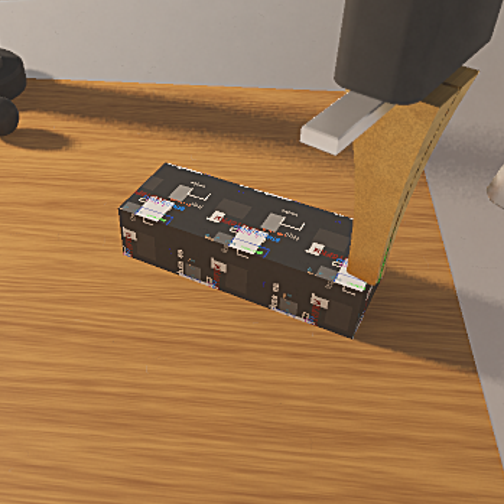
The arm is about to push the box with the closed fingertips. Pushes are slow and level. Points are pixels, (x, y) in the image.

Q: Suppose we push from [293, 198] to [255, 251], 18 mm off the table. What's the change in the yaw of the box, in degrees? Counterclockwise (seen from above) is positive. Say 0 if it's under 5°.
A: -13
